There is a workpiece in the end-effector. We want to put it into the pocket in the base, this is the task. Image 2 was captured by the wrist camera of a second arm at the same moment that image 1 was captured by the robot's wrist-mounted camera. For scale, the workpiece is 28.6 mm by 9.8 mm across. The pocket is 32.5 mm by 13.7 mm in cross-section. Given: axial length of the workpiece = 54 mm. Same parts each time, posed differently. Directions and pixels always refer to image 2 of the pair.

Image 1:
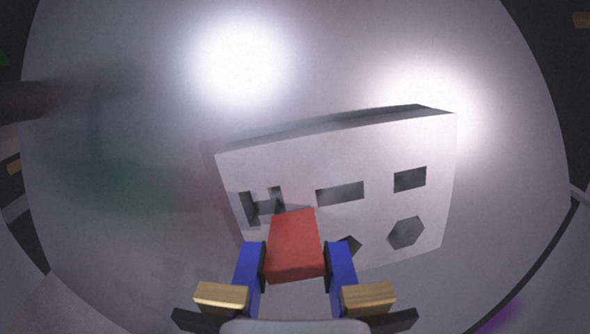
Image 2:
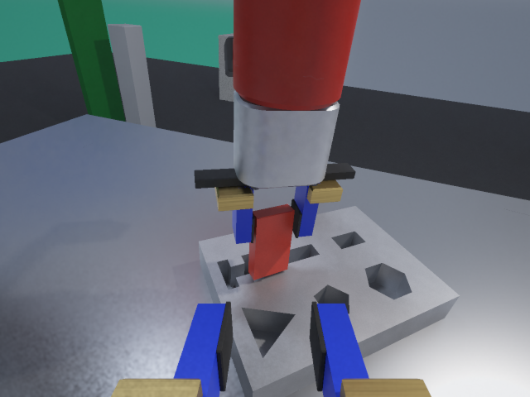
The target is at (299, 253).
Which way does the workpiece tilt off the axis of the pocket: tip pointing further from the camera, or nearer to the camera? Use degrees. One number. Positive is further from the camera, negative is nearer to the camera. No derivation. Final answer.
-4
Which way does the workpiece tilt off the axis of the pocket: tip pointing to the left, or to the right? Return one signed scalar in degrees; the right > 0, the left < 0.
1
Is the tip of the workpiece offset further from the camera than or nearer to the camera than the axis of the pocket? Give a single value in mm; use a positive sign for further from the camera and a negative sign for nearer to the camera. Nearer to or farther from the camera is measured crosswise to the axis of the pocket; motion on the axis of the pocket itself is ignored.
-26
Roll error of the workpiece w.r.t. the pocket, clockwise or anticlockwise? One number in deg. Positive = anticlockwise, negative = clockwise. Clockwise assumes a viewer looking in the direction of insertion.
2
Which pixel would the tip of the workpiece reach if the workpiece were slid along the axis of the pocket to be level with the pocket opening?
(267, 272)

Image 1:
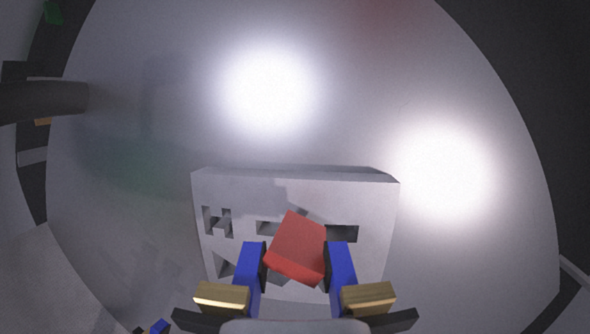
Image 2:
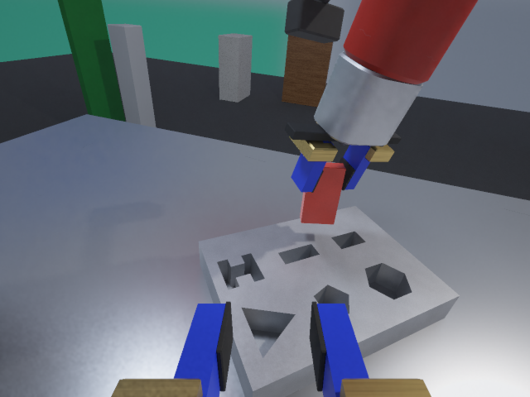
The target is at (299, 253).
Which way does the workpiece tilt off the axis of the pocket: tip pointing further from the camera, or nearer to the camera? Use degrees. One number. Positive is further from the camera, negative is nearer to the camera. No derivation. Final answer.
-2
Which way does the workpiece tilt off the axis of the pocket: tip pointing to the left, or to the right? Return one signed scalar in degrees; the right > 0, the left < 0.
1
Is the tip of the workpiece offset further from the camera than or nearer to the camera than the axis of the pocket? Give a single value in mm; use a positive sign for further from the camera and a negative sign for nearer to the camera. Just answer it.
27
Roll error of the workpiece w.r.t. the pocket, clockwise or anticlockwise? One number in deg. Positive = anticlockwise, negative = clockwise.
-25
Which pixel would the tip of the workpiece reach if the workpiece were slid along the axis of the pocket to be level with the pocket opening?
(313, 235)
